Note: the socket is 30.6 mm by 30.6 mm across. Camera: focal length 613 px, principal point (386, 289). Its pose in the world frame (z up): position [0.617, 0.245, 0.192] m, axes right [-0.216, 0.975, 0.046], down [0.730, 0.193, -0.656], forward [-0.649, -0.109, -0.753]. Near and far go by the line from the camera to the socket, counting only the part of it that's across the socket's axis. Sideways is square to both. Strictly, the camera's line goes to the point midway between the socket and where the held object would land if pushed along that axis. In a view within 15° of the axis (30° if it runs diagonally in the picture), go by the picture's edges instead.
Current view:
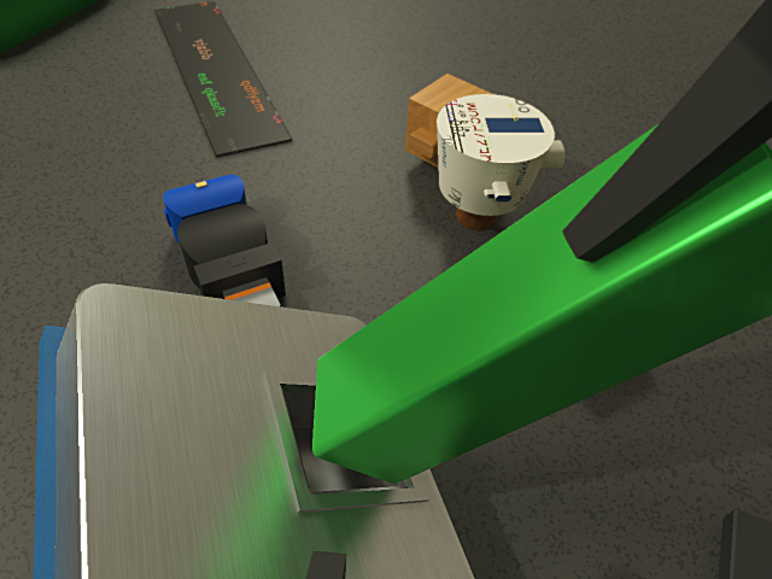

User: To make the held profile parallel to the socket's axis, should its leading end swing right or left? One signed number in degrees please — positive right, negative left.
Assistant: 14
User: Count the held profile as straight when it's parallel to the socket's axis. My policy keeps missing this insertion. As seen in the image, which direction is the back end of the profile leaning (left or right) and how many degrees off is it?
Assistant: Right, 14 degrees
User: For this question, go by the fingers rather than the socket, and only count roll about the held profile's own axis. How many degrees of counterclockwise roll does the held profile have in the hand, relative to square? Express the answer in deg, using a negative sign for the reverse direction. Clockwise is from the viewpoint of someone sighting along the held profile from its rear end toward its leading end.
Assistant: -15
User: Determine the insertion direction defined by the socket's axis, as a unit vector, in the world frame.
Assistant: [0.26, -0.43, -0.87]
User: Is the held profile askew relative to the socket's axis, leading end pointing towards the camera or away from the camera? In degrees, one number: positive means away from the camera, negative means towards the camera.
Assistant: 2
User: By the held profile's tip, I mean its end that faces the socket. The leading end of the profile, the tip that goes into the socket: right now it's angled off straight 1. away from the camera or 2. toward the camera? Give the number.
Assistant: 1
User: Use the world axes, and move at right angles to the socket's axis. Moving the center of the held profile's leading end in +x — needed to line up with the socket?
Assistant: Yes
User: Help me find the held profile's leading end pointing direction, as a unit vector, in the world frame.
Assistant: [0.13, -0.62, -0.77]
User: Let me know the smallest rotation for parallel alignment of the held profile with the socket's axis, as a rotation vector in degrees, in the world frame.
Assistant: [12, -5, 6]
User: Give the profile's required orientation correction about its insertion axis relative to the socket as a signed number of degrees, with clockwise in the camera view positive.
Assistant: -14°
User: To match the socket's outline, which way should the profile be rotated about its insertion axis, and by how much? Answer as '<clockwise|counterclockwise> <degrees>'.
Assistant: counterclockwise 14
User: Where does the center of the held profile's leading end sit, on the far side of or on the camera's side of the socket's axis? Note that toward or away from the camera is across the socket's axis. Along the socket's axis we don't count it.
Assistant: Far side
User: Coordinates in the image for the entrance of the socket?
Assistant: (347, 435)
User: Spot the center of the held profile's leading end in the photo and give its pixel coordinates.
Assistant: (358, 419)
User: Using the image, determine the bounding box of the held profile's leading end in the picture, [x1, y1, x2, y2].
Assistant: [311, 354, 399, 485]
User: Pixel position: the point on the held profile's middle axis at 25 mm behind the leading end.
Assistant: (421, 383)
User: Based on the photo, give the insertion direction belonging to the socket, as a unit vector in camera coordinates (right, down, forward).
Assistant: [-0.51, 0.68, 0.53]
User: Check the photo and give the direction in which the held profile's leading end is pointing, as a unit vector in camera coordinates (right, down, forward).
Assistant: [-0.67, 0.48, 0.56]
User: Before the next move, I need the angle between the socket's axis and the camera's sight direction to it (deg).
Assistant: 45
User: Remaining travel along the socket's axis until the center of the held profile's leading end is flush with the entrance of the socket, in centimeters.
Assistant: 0.52 cm
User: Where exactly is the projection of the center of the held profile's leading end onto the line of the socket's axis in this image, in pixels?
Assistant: (356, 425)
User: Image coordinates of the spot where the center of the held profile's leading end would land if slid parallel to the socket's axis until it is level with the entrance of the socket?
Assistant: (349, 430)
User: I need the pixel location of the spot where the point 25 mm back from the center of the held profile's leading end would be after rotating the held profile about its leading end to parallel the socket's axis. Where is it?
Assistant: (406, 364)
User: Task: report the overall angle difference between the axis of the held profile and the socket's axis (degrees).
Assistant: 15
